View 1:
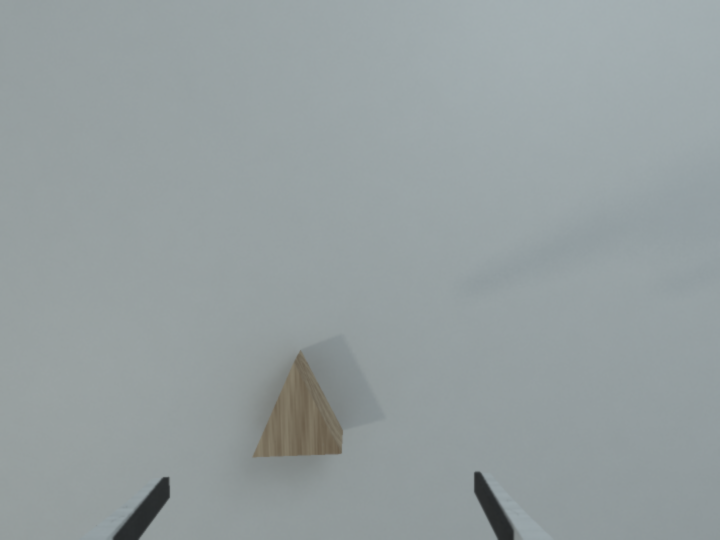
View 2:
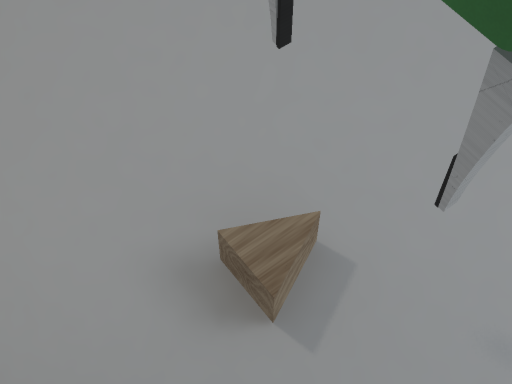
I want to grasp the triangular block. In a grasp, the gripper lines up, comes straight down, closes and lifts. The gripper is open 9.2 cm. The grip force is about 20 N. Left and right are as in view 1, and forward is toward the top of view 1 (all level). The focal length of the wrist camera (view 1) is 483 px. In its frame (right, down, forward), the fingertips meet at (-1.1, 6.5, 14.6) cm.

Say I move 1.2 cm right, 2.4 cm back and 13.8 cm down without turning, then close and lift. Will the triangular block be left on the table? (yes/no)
yes

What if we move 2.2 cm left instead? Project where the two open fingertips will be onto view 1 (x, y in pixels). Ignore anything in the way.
(95, 487) and (400, 482)

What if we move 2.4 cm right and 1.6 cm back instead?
(251, 537) and (552, 532)

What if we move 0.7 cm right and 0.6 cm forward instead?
(192, 466) and (496, 461)

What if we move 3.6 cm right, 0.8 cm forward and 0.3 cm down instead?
(292, 456) and (587, 451)

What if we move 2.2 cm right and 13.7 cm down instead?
(296, 372) and (452, 369)

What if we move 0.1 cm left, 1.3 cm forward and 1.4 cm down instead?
(183, 427) and (461, 423)
